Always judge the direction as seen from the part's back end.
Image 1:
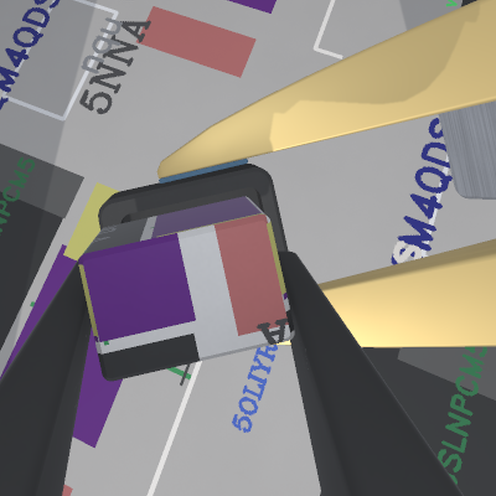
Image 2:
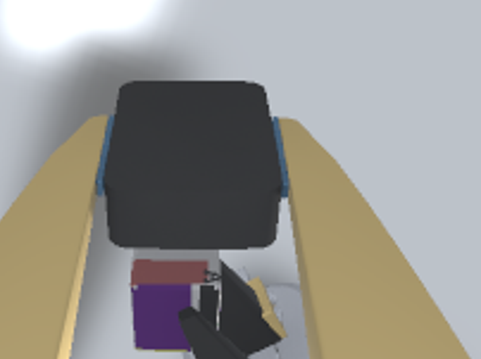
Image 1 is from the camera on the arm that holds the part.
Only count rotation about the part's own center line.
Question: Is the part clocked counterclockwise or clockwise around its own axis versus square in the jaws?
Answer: counterclockwise
